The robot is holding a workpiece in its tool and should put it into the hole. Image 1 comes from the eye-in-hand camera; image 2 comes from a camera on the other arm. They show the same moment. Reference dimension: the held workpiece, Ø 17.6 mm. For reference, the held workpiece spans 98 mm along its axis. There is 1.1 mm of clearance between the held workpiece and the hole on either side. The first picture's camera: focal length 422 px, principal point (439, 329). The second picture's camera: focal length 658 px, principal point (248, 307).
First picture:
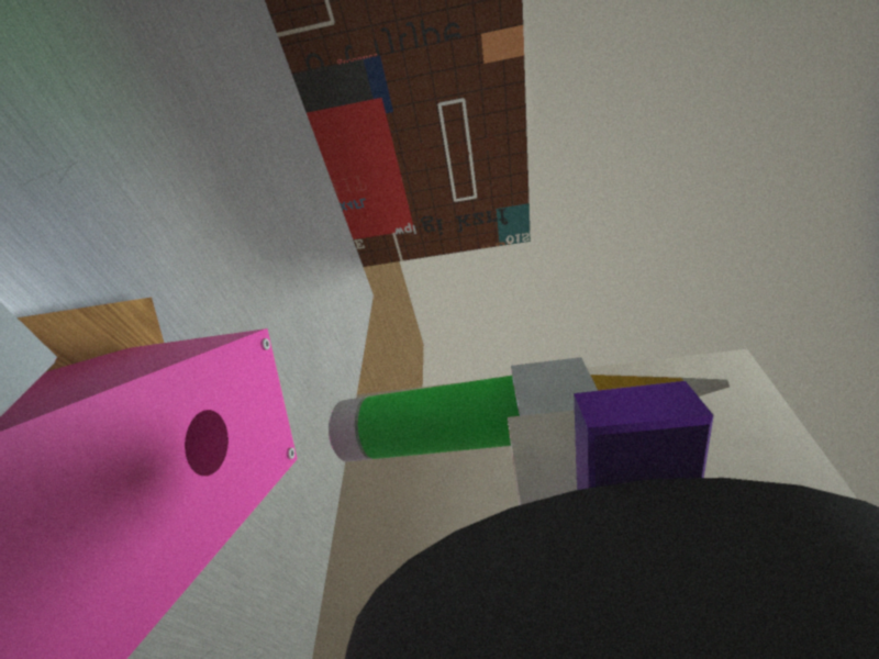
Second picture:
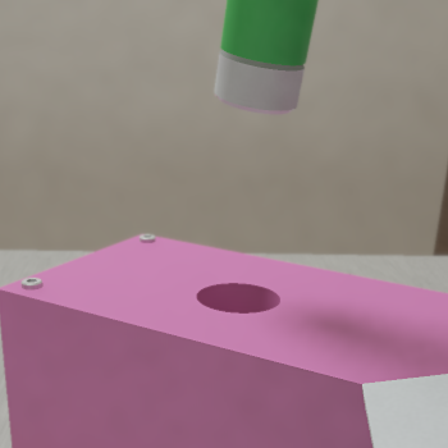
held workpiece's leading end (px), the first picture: (343, 430)
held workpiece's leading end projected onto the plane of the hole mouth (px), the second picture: (244, 298)
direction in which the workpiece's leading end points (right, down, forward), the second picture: [-0.17, 0.85, 0.50]

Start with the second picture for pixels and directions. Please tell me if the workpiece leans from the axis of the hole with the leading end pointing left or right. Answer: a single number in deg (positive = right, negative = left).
-6.7

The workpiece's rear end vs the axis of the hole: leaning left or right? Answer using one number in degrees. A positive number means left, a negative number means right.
-6.7
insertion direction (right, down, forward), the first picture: [-0.98, 0.13, 0.12]
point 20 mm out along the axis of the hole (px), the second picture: (242, 213)
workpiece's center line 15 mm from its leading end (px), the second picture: (267, 27)

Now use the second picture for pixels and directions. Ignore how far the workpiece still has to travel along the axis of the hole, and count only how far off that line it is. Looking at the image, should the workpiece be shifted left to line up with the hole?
Yes

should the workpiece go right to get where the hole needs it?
no
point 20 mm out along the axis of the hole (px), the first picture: (269, 435)

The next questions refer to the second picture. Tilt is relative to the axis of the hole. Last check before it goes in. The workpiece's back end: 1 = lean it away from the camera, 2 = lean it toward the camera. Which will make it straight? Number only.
1

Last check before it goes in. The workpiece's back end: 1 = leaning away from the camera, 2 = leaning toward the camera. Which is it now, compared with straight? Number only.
2
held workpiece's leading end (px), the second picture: (254, 103)
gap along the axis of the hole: 44 mm
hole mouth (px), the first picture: (208, 442)
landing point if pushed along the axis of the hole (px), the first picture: (205, 445)
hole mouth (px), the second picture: (238, 297)
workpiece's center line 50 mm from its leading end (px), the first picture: (513, 409)

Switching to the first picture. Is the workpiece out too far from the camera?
No

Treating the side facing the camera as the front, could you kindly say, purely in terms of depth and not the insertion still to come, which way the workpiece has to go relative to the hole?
Toward the back
